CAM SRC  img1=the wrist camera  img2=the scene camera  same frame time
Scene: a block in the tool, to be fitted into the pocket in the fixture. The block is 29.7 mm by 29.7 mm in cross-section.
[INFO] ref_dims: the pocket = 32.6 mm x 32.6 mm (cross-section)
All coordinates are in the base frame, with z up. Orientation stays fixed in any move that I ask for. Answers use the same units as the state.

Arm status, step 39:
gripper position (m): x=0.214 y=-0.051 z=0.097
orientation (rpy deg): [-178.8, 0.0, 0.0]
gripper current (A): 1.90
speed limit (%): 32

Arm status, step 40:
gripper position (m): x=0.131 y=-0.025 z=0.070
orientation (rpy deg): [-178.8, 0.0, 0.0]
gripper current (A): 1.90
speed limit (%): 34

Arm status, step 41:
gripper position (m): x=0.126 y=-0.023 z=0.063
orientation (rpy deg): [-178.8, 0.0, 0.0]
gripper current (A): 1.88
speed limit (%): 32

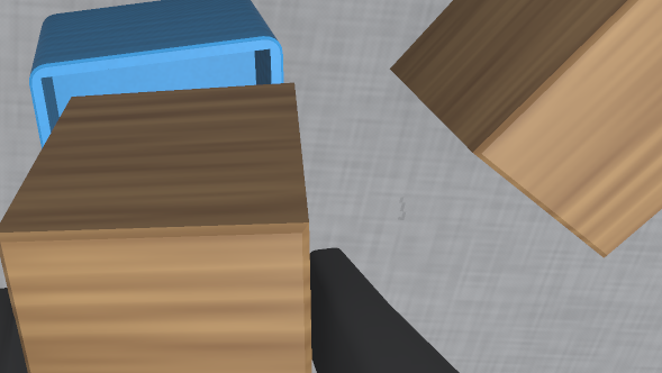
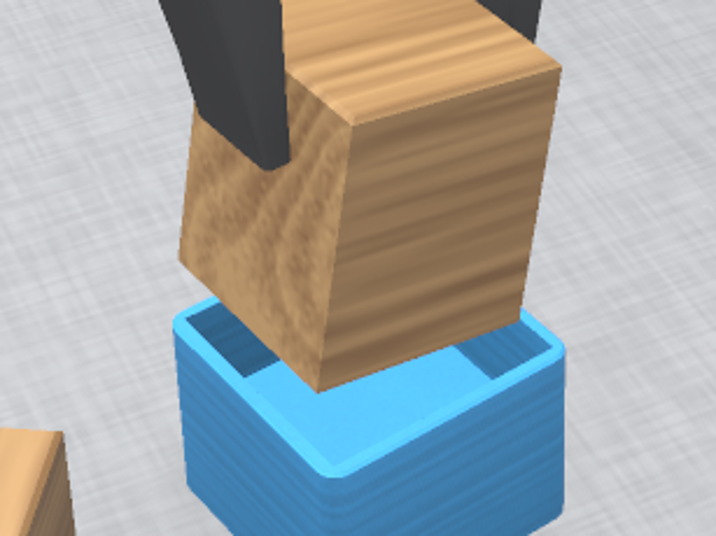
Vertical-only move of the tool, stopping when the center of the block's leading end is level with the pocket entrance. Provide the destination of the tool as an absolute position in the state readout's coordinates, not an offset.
x=0.126 y=-0.023 z=0.055
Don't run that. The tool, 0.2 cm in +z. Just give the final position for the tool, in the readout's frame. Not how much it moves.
x=0.126 y=-0.023 z=0.065
